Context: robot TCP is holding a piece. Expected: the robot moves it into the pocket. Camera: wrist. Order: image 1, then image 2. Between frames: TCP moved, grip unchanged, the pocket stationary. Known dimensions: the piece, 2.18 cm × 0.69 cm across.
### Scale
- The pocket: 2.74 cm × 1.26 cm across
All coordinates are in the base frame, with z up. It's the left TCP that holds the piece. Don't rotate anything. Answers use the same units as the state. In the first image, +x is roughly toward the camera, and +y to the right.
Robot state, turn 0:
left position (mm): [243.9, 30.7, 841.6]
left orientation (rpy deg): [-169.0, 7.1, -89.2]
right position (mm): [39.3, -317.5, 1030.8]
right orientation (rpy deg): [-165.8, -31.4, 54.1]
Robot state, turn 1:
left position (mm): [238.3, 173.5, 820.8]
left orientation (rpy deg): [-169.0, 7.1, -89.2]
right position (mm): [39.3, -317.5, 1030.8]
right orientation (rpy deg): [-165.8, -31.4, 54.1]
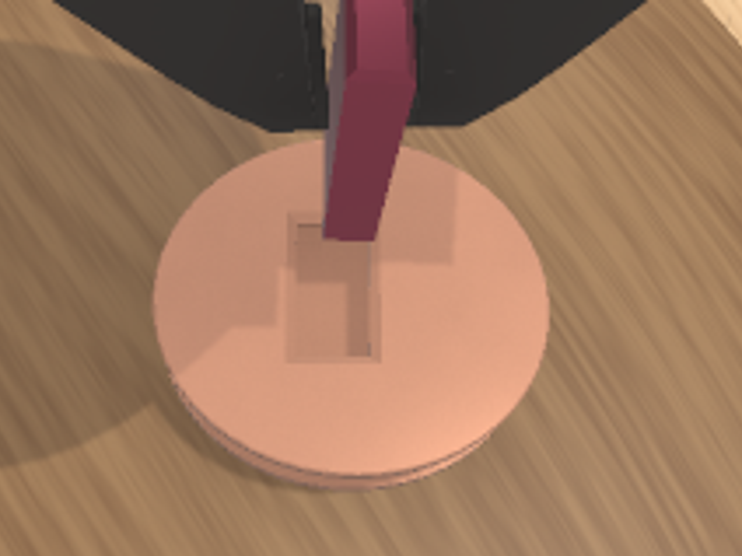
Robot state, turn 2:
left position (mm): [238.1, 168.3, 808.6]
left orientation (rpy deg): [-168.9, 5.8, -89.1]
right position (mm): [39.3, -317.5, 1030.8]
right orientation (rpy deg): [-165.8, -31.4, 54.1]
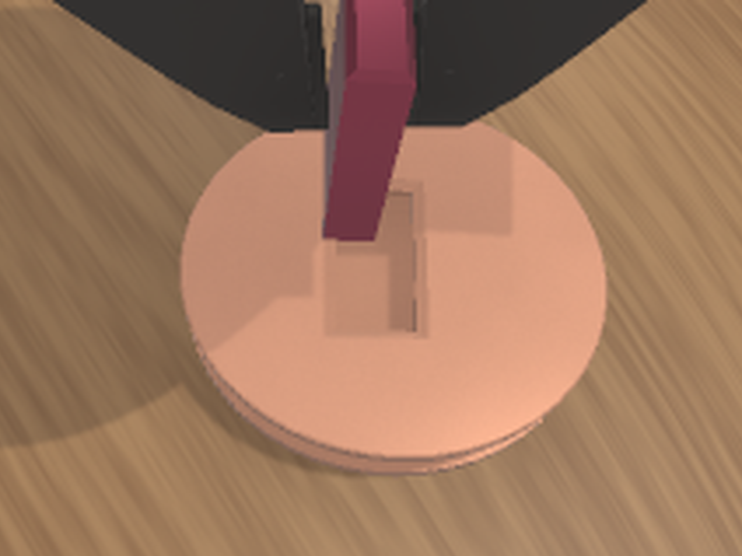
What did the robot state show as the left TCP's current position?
[238.1, 168.3, 808.6]

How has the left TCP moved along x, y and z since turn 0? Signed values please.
[-5.8, 137.6, -33.0]
